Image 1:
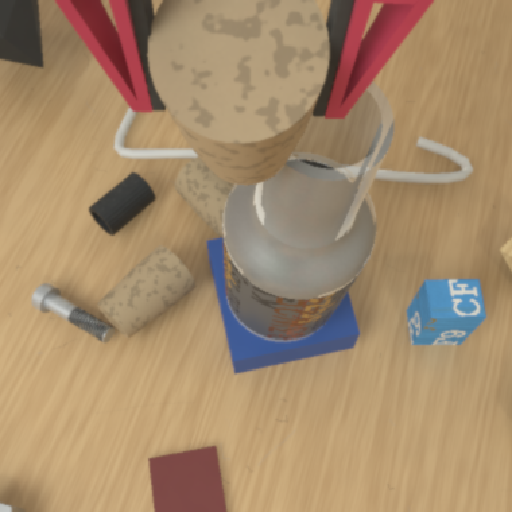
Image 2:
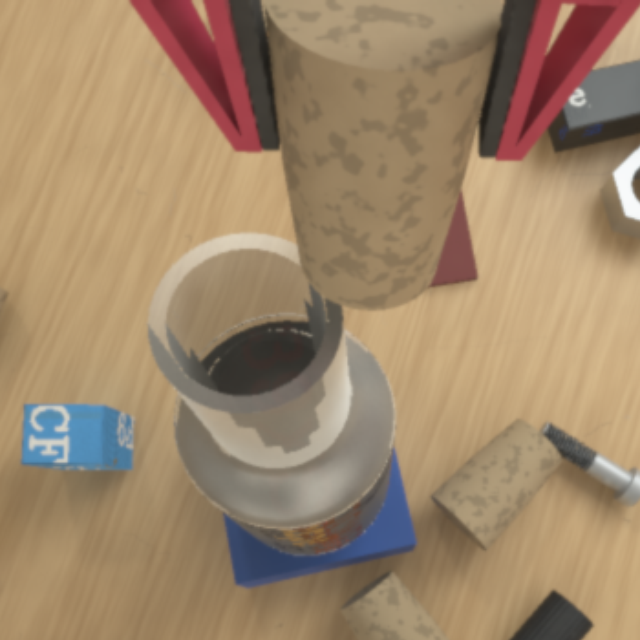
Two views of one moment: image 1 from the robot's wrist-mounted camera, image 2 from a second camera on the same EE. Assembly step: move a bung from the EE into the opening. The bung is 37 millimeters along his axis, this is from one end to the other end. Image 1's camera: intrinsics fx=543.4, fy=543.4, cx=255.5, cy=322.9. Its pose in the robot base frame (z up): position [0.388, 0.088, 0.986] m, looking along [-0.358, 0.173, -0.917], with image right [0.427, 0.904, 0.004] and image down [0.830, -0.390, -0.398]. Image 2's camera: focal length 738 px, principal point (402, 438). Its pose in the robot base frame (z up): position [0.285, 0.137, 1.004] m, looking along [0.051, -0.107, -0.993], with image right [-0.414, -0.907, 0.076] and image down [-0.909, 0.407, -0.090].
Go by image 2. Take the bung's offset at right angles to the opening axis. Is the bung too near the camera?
No
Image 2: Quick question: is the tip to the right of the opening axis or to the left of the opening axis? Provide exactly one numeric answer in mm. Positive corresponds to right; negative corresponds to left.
19.1
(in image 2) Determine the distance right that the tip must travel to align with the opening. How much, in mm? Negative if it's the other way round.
-19.1
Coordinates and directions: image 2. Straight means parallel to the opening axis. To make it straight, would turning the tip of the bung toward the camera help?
No
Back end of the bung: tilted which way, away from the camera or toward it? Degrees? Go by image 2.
Away from the camera, 16°
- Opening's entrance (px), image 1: (328, 120)
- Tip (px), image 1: (245, 135)
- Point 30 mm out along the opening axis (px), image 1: (360, 7)
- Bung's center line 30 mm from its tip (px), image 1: (240, 72)
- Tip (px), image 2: (368, 258)
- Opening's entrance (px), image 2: (246, 320)
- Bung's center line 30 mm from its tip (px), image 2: (380, 59)
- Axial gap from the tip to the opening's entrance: 5.2 mm
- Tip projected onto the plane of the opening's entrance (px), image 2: (368, 274)
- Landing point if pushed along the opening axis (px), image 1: (244, 150)
